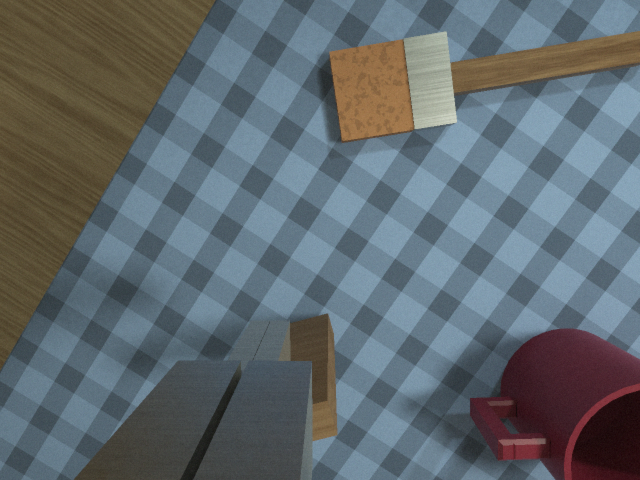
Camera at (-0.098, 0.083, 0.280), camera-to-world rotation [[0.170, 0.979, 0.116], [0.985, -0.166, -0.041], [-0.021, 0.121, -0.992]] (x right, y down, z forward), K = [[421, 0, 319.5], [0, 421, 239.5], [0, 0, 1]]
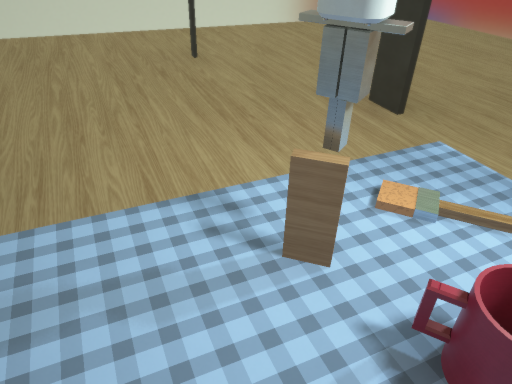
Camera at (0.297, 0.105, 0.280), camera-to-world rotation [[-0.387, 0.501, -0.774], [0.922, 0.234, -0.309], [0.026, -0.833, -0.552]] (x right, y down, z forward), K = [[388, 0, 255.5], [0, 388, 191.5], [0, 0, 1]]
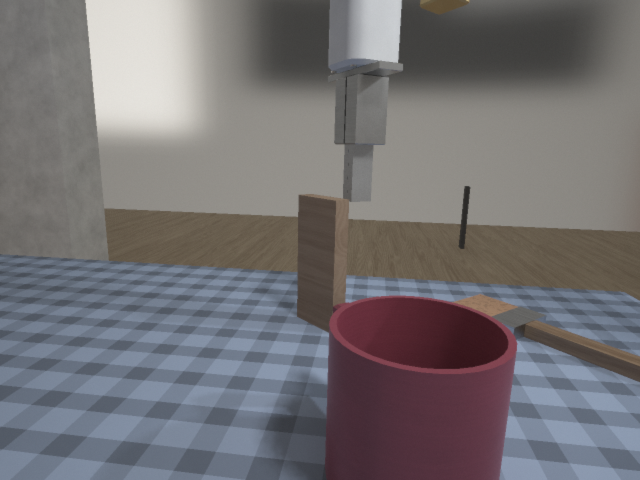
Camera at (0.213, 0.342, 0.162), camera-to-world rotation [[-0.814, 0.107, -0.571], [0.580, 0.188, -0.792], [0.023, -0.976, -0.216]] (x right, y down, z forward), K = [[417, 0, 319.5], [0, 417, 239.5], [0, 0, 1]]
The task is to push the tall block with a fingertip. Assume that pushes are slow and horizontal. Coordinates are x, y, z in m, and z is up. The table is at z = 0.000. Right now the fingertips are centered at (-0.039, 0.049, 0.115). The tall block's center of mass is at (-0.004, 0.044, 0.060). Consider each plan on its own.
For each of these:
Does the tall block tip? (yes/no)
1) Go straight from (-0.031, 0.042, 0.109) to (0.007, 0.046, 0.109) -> yes
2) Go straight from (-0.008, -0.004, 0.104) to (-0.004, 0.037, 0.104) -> yes
